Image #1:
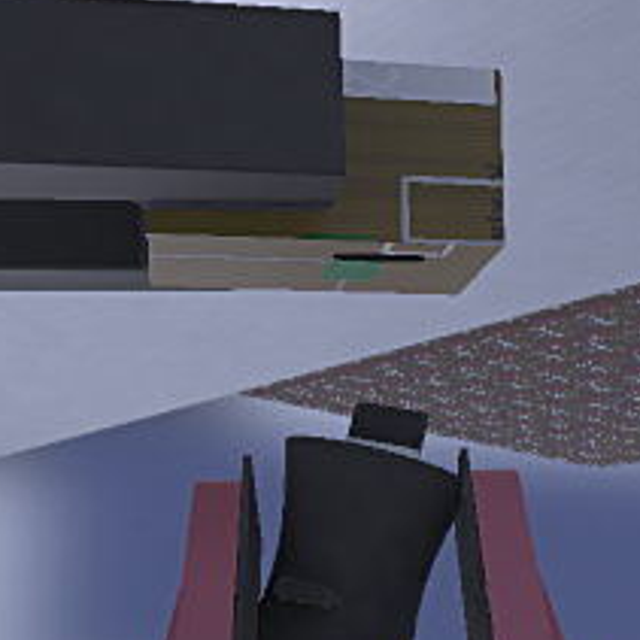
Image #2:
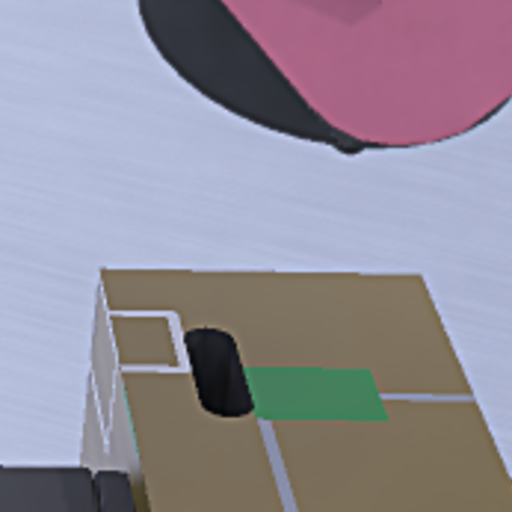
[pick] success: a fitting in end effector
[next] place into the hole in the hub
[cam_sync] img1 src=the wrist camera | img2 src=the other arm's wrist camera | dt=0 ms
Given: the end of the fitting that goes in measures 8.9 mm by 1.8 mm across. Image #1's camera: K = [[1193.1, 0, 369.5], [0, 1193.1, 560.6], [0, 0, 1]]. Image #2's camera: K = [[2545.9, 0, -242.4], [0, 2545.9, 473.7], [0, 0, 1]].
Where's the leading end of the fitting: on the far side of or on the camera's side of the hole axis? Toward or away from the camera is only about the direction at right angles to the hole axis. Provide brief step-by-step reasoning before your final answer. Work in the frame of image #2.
Image #2: tip at x=308, y=109, hole at x=217, y=371
Image #1: tip at x=393, y=408, hole at x=379, y=257
Let g be the gap along the axis, d the offset away from image #2's camera, and s the offset to the right in image #2
s ≈ 3.0 mm
In image #2 it looks 14.8 mm out along the axis: 0.87 g + 0.5 d - 0.01 s = 14.8
In image #1 it looks 1.2 mm across the axis (right is positive): 0.92 d - 0.39 s = 1.2
Solving: g = 15.6 mm, d = 2.6 mm
Final answer: Far side
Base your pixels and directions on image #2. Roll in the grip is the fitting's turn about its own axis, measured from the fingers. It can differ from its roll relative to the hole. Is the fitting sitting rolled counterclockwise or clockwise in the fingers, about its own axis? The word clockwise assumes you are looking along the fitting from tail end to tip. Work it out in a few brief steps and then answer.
Across its tip, its midline runs from x=261, y=66 to x=357, y=152
Square in the fingers, that would run from x=286, y=60 to x=332, y=159
So it's rolled about 22° counterclockwise
Final answer: Counterclockwise
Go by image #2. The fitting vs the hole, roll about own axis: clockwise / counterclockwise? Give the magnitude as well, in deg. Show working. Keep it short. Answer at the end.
Across its tip, its midline runs from x=261, y=66 to x=357, y=152
Matched to the hole, that would run from x=299, y=60 to x=318, y=159
So it's rolled about 32° counterclockwise
Final answer: 32° counterclockwise
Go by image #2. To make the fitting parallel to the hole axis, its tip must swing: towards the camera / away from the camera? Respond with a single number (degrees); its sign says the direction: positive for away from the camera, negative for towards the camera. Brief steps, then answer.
If it were straight, the fitting would be seen about 66° from end-on
It's seen about 51° from end-on
Its tail end leans 66 - 51 = 15° towards the camera, so its tip points away from the camera
Final answer: -15
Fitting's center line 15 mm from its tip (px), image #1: x=358, y=540
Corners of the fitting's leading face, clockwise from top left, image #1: x=356, y=400, x=425, y=412, x=430, y=416, x=361, y=405
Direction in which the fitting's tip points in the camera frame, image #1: [0.25, -0.96, 0.08]
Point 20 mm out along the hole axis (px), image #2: x=260, y=47
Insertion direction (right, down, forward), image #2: [-0.01, 0.84, 0.54]
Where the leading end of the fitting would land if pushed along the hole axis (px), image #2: x=273, y=355
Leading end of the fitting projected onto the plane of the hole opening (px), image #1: x=390, y=267
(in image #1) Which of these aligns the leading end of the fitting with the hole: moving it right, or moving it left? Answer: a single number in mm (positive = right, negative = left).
-1.2
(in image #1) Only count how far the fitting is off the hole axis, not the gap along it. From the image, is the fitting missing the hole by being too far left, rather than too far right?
No
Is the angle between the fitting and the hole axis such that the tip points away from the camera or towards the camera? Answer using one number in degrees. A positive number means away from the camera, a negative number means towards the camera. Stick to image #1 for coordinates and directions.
3
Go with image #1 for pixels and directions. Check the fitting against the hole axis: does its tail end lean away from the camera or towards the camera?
Towards
